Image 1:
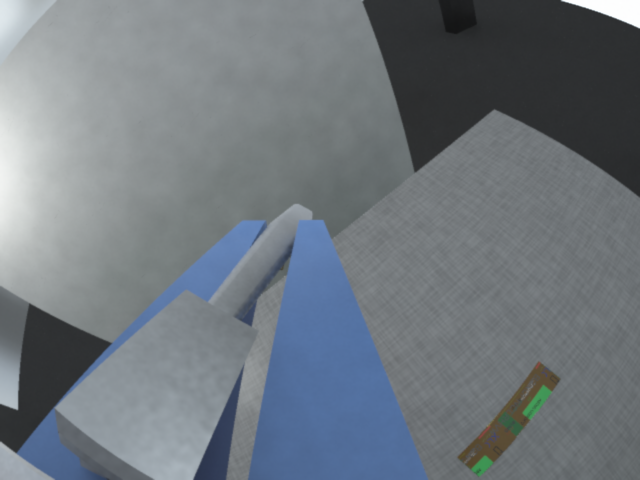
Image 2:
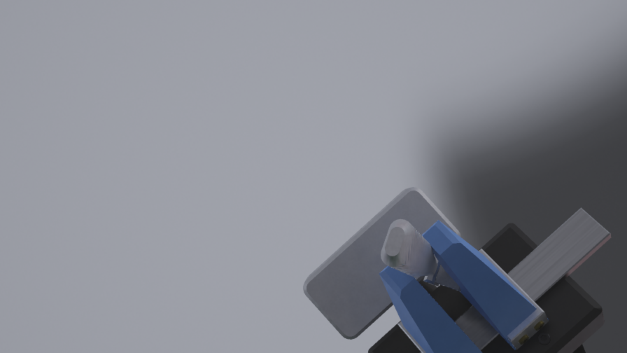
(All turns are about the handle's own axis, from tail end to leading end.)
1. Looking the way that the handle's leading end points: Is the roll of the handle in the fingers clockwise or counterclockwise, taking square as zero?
clockwise
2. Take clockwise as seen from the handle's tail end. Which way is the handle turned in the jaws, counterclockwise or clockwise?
clockwise
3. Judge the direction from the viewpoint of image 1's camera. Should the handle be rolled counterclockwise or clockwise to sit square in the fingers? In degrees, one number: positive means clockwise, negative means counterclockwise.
-29
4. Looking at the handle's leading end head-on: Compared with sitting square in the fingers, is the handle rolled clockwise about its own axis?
no
